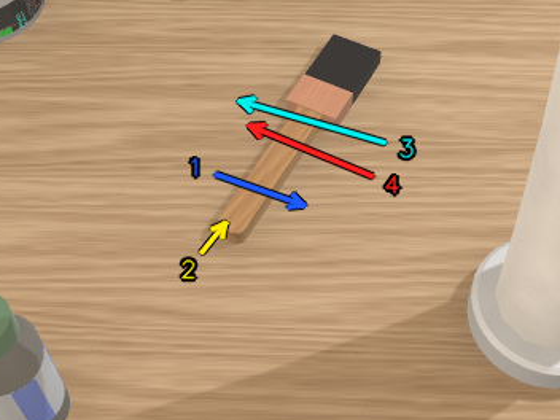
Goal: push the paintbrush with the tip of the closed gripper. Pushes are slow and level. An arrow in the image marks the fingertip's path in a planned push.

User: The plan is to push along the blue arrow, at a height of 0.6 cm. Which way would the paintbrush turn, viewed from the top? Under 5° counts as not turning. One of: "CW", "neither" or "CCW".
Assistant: CCW
